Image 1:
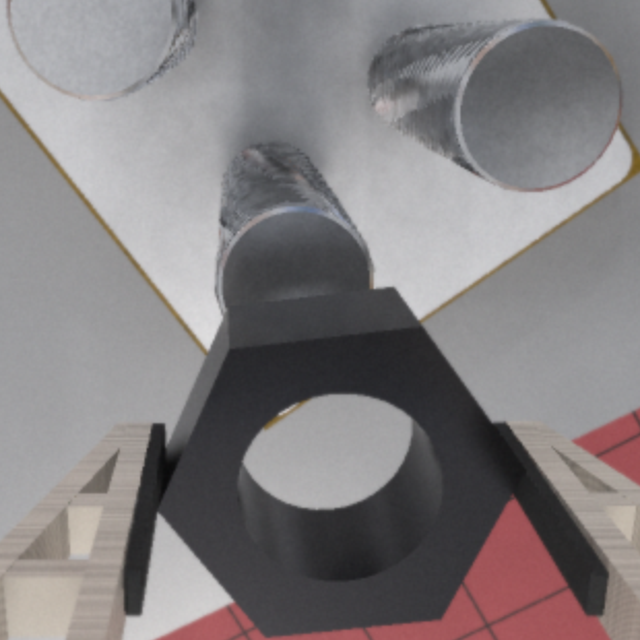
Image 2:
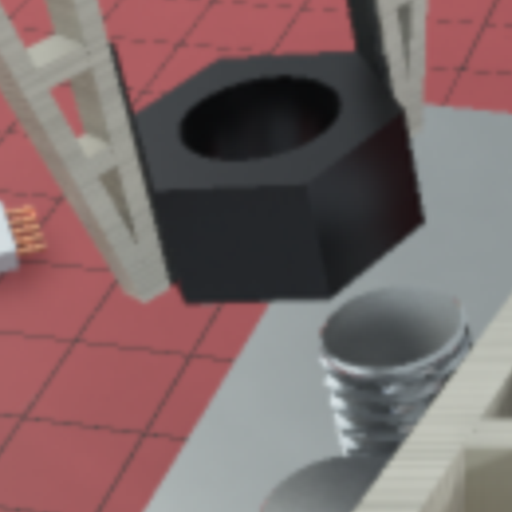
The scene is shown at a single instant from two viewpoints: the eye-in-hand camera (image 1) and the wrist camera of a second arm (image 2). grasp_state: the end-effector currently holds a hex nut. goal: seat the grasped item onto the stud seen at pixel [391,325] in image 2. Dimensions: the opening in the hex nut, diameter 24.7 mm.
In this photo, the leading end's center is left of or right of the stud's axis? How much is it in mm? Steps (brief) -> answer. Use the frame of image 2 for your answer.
Leading end at (285, 230), stud at (391, 325)
Gap along the axis ≈ 13.4 mm
Pushed straight on, it lands at (301, 300)
Its miss has a component of 82.6 px left
Scale that way ≈ 6.45 px/mm
Offset = 82.6 / 6.45 = 12.8 mm
Answer: left, 12.8 mm

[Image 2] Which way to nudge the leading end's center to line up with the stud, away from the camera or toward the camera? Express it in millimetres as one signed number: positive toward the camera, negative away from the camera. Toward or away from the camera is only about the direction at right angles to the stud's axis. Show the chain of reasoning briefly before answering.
Image 2: leading end at (285, 230), stud at (391, 325)
Image 1: leading end at (323, 429), stud at (295, 285)
Let g be the gap along the axis, d the offset away from image 2's camera, and s the offset to the right in image 2
s ≈ -12.8 mm
In image 2 it looks 17.8 mm out along the axis: 0.82 g + 0.57 d + 0.01 s = 17.8
In image 1 it looks -1.4 mm across the axis (right is positive): -0.78 d - 0.63 s = -1.4
Solving: g = 13.4 mm, d = 12.1 mm
Answer: 12.1

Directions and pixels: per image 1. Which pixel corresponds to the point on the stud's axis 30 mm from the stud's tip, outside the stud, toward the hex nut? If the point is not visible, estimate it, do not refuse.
(311, 345)

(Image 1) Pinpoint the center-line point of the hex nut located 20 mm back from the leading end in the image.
(339, 489)

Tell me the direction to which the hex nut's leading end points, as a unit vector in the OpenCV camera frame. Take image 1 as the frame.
[0.01, -0.31, 0.95]

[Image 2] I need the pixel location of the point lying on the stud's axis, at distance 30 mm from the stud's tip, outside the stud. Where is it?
(358, 159)

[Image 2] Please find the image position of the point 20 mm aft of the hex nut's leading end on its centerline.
(260, 119)

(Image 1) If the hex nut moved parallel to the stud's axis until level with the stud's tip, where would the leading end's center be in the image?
(315, 396)

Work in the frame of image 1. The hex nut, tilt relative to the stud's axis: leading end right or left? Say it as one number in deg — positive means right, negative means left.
0
